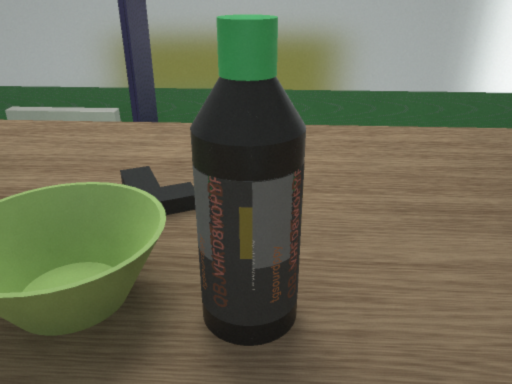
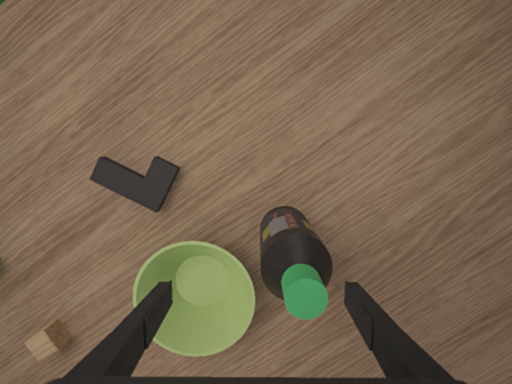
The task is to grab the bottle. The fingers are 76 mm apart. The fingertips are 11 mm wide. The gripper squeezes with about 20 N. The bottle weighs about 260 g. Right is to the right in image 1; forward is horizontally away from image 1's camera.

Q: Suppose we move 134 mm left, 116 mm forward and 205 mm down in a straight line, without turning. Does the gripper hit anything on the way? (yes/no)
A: no
